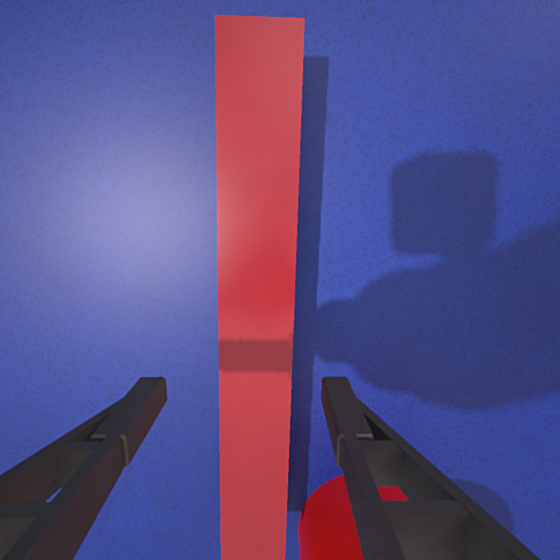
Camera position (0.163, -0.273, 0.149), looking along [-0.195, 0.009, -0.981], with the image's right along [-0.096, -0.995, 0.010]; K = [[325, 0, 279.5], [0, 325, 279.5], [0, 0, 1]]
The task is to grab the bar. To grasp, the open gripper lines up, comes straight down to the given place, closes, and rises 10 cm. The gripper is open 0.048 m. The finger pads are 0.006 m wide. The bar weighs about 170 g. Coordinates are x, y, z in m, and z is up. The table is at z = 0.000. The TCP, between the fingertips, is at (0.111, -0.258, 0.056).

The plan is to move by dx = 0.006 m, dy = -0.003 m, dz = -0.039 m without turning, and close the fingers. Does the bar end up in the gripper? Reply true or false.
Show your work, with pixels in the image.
Open fingertips: (202, 327) and (315, 327)
Their height above the table: 0.017 m
Way in: clear.
The fingers overlap it by 0.012 m from their tips.
Width at the pads: 0.028 m
Once gripped, the pads press on it head-on.
Weight: about 170 g
Center of mass: (257, 324), 0.000 m horizontally from the middle of where it's gripped
The pads can hold that.
Answer: true
